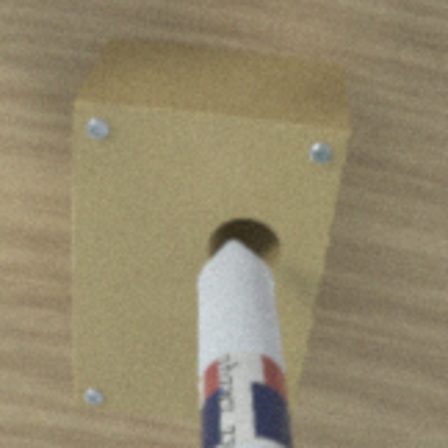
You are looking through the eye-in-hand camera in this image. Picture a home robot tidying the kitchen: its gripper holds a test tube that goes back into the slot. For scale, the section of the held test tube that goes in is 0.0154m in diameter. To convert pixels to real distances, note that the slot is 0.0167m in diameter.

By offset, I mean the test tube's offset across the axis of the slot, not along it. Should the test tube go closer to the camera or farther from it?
Farther
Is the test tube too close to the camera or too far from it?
Too close
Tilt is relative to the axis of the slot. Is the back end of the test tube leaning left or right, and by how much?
Right, 6°
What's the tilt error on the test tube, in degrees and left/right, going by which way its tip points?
6° left
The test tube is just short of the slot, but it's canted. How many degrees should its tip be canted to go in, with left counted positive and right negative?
-6°
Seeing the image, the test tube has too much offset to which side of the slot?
The left
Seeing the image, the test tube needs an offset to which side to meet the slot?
The right
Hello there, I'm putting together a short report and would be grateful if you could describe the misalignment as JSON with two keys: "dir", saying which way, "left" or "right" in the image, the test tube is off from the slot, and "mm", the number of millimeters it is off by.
{"dir": "left", "mm": 2.5}
